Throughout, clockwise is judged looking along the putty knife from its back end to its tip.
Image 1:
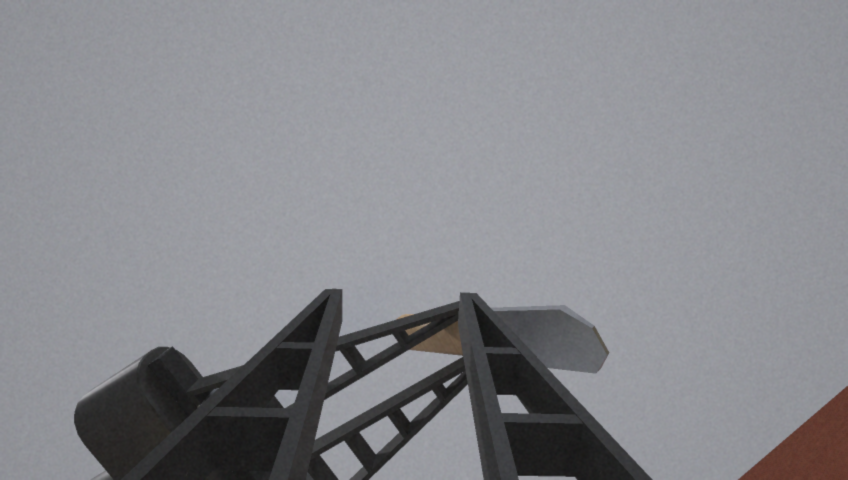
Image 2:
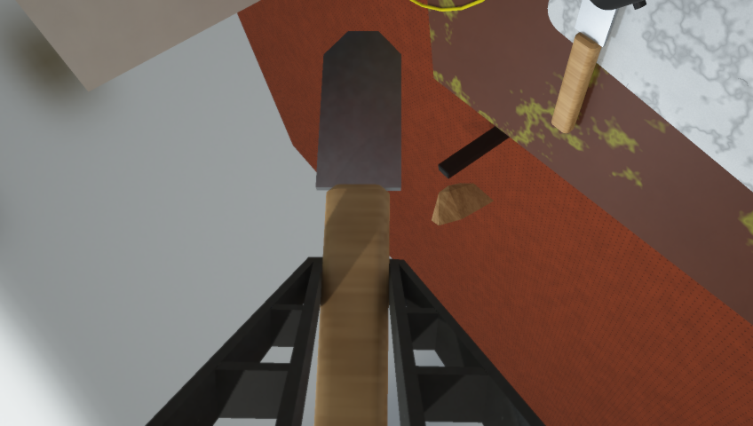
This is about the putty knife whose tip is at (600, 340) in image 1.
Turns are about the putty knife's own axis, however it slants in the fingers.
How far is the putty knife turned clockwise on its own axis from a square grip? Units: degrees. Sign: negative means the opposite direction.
-4.0
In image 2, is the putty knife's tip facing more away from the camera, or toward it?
Away
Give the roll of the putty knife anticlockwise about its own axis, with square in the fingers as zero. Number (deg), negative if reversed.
+4.0
